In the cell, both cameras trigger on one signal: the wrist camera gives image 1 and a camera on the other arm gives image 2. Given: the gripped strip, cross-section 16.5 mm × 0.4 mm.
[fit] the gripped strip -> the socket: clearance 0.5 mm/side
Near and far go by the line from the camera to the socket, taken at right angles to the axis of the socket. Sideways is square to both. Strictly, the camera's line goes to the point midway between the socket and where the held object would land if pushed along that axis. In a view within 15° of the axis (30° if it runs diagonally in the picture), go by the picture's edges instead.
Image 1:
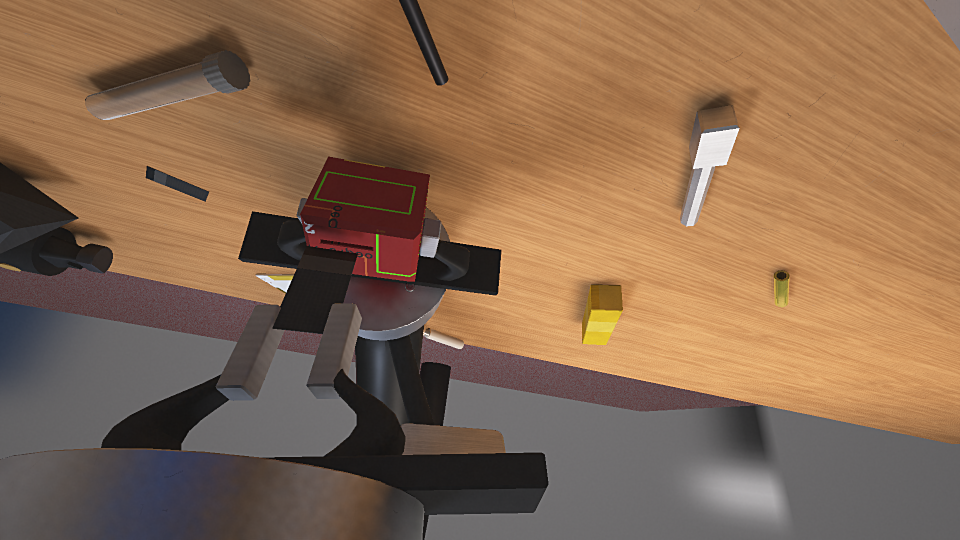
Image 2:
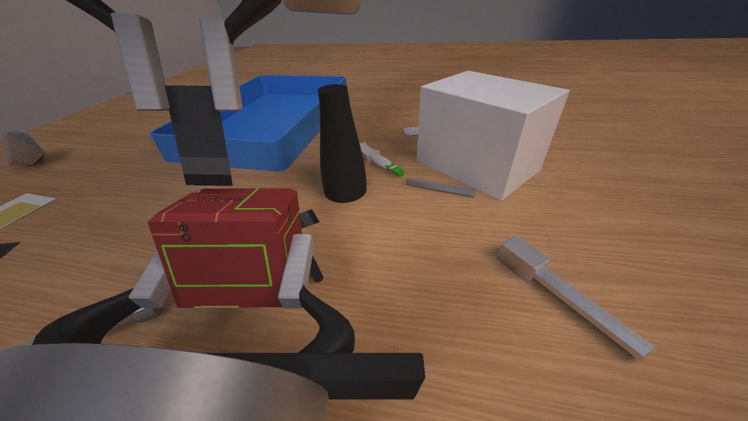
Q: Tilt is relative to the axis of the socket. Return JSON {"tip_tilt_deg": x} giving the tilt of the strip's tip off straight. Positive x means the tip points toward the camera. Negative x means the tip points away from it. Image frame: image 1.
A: {"tip_tilt_deg": -2}
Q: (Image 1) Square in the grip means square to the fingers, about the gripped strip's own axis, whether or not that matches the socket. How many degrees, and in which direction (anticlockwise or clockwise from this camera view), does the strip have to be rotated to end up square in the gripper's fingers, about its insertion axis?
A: 14°, anticlockwise
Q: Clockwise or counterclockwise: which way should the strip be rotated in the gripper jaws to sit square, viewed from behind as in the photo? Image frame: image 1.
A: Counterclockwise
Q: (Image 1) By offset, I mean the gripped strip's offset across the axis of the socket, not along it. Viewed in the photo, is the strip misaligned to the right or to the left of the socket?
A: Left
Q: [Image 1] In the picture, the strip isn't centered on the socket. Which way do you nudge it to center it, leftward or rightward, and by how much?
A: Rightward, 4 mm
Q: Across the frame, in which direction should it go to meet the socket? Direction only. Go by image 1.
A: right
